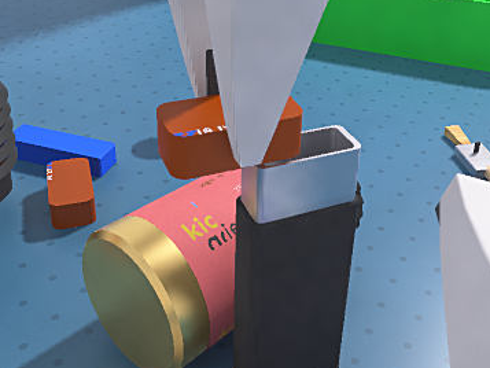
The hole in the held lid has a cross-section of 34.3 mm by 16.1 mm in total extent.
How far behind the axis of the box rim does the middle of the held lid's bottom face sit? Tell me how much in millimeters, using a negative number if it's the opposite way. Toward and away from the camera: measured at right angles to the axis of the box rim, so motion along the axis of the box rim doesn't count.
-5
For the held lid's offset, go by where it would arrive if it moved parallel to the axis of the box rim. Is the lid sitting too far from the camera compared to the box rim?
No
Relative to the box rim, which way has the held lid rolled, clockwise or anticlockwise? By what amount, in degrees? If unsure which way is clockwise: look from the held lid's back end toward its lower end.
0 deg
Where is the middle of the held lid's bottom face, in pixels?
[230, 151]
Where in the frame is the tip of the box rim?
[302, 145]
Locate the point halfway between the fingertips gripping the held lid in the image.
[228, 136]
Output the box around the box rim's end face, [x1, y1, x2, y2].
[239, 124, 364, 170]
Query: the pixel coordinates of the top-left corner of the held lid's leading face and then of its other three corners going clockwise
[154, 146], [277, 124], [305, 155], [174, 183]
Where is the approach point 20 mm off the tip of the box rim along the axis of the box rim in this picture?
[306, 82]
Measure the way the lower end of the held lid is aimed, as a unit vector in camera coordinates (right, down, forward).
[-0.09, 0.88, 0.46]
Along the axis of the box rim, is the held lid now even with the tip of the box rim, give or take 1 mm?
yes
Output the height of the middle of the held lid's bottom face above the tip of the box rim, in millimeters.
0
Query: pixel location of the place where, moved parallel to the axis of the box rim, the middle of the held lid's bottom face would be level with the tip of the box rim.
[230, 151]
